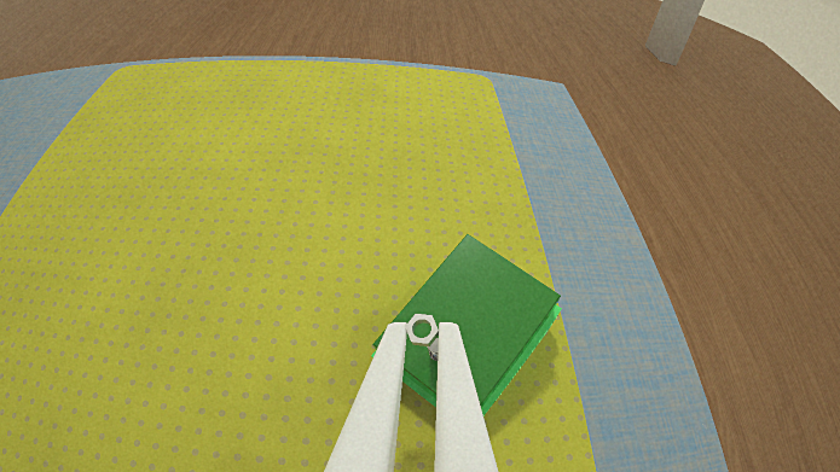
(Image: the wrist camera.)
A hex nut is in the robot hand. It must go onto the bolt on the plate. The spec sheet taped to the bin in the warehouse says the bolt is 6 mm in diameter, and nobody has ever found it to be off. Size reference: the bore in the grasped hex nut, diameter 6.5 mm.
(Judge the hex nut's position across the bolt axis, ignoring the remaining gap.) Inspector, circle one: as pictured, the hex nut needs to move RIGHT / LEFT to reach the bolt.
Right
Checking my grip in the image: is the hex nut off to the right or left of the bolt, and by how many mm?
Left, 2.9 mm
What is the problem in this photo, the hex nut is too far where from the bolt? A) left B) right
A
